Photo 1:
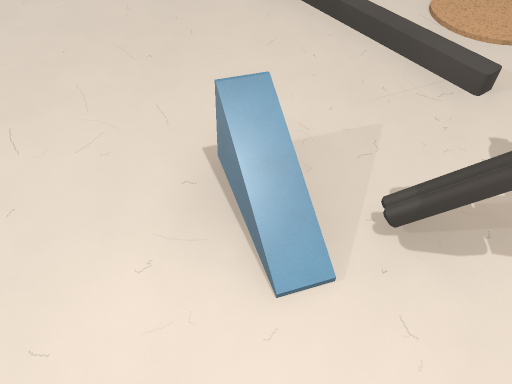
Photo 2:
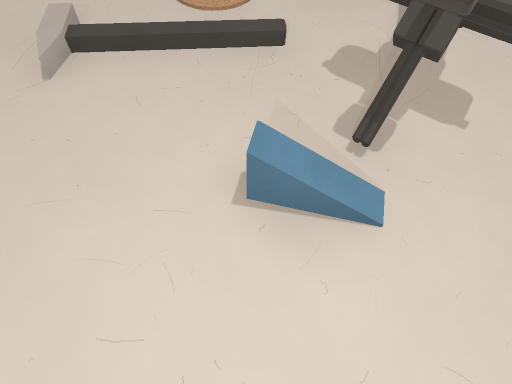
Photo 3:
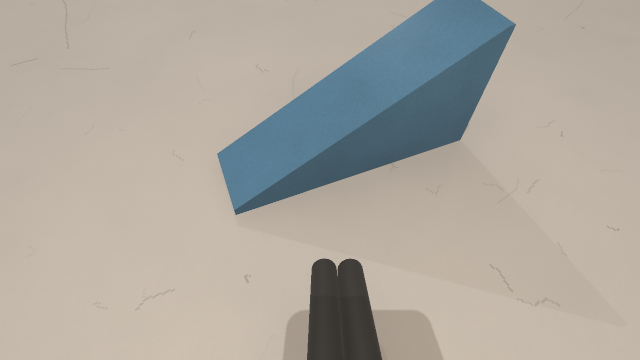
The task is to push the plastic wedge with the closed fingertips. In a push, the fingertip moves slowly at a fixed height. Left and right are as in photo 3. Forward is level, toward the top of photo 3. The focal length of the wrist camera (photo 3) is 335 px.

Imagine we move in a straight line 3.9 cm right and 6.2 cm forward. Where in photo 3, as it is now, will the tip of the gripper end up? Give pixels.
(431, 120)

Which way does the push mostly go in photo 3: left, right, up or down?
up

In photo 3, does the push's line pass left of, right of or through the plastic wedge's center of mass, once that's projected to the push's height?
Right of it

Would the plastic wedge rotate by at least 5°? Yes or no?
Yes
